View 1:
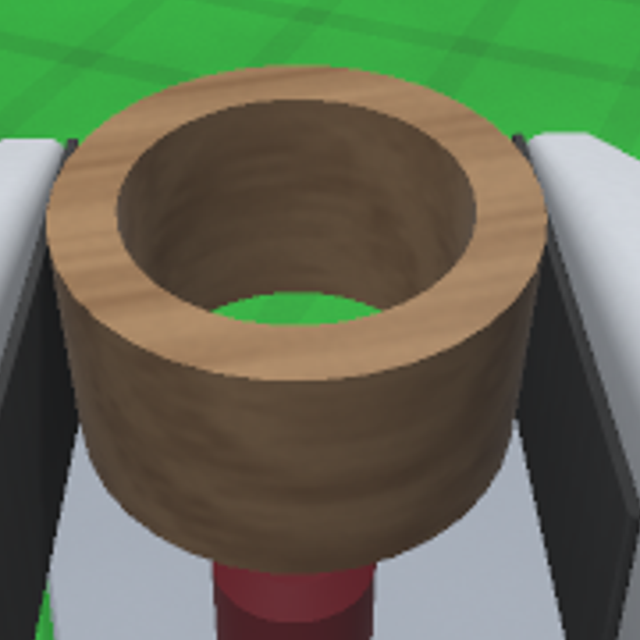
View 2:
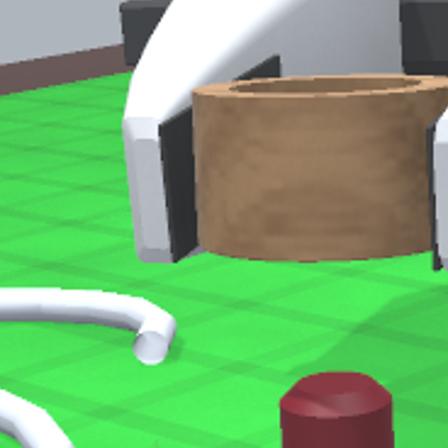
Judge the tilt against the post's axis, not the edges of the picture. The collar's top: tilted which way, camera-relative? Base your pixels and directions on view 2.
Away from the camera.

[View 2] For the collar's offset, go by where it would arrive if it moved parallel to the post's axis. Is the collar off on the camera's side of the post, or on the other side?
the other side

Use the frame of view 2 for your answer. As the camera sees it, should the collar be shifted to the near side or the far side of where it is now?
the near side
